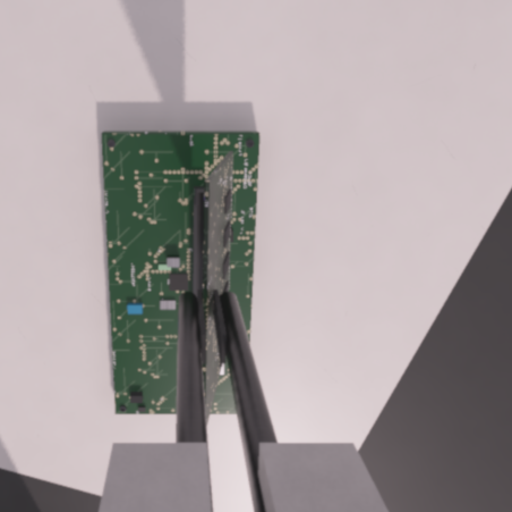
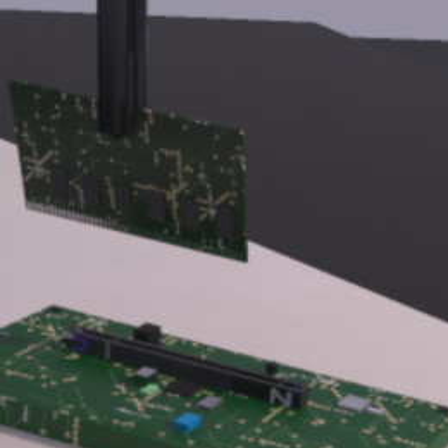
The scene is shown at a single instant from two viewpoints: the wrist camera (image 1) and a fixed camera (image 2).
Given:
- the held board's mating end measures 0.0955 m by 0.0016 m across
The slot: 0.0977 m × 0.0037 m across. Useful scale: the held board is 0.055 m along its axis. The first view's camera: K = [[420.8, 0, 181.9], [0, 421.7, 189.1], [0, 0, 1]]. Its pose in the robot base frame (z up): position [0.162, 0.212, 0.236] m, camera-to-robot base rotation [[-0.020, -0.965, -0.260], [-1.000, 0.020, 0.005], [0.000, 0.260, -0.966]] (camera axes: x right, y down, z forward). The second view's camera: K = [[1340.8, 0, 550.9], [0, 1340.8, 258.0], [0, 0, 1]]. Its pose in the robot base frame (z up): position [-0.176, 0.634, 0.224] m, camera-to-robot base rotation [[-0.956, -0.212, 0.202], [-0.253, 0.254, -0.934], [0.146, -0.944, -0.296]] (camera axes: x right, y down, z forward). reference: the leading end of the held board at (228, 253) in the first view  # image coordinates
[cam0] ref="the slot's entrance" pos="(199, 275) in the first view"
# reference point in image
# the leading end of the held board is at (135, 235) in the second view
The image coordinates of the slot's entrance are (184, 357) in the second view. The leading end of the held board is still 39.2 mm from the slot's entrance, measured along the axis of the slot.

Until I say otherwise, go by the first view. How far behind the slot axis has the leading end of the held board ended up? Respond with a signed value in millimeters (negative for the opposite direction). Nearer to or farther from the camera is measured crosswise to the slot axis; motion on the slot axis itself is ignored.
-28.3
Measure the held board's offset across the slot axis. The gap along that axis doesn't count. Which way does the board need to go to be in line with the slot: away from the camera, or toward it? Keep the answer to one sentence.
It needs to go away from the camera.
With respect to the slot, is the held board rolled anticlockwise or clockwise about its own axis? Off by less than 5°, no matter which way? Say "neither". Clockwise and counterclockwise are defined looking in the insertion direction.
neither
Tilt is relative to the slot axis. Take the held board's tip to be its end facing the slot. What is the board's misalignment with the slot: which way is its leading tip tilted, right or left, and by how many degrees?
Right, 14.3 degrees
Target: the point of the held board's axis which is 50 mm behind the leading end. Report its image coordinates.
(207, 311)
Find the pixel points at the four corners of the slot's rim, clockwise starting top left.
(197, 193), (204, 193), (202, 349), (195, 349)
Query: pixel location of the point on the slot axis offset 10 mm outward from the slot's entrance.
(200, 283)
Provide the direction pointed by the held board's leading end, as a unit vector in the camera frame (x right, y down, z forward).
[0.25, -0.26, 0.93]
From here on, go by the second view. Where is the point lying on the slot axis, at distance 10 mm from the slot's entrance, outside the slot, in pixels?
(185, 332)
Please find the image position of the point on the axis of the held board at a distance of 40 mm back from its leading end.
(126, 141)
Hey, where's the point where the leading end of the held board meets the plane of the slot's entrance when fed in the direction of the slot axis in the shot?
(129, 330)
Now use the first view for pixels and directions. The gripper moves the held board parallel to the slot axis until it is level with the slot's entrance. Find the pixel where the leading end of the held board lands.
(220, 224)
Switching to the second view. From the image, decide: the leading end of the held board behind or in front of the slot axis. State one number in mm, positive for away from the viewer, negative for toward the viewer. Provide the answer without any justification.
25.1
